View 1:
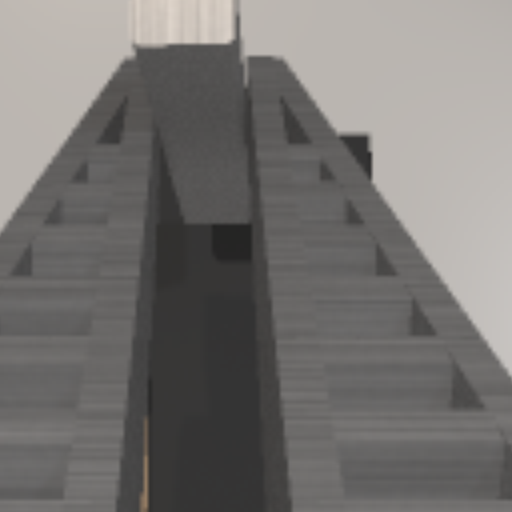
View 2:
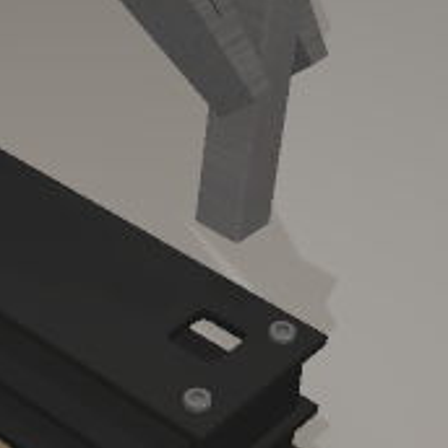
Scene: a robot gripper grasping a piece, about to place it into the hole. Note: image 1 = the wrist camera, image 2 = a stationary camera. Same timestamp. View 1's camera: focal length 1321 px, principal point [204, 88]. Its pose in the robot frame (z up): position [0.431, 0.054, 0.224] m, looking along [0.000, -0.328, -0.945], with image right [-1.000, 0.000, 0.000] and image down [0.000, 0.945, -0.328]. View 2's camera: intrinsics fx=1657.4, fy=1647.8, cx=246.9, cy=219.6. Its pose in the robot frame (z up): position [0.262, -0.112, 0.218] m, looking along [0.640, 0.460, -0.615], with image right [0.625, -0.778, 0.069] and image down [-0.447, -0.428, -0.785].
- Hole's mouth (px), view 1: [247, 228]
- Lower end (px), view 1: [217, 190]
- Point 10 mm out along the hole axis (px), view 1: [249, 211]
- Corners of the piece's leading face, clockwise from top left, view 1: [184, 158], [251, 157], [252, 223], [183, 224]
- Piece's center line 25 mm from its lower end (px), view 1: [207, 132]
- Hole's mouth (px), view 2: [207, 335]
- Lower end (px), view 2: [232, 220]
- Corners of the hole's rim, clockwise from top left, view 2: [163, 336], [203, 307], [250, 334], [211, 365]
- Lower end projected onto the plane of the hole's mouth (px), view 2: [224, 322]
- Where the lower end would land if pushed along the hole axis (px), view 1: [216, 228]
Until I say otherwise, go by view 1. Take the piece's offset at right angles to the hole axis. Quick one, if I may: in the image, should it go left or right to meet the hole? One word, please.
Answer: right
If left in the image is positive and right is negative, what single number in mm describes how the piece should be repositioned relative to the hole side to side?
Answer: -5 mm
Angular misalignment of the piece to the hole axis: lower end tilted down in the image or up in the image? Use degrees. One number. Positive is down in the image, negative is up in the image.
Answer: 1
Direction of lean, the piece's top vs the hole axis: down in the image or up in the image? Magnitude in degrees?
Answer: 1 deg up
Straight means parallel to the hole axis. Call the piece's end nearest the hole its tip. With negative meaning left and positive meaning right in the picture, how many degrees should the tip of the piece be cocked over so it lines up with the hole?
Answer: -3°
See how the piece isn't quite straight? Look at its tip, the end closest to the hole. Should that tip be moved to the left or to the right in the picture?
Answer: Left
